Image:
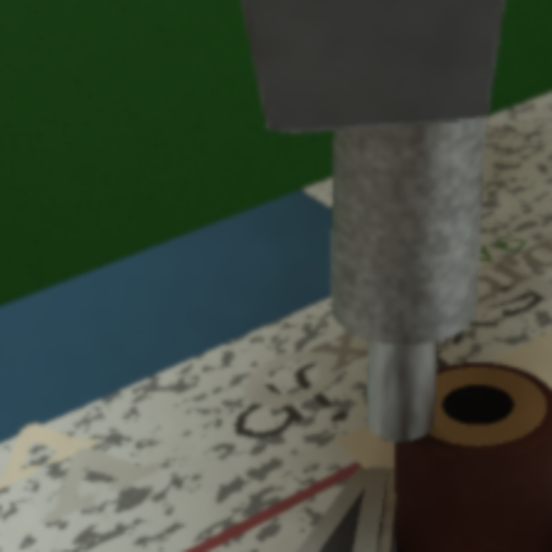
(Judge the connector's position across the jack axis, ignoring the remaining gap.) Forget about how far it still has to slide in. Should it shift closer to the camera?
No

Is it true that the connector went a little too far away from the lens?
No

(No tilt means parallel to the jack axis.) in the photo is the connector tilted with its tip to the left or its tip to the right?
left

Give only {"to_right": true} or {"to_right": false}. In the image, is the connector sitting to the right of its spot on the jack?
{"to_right": false}
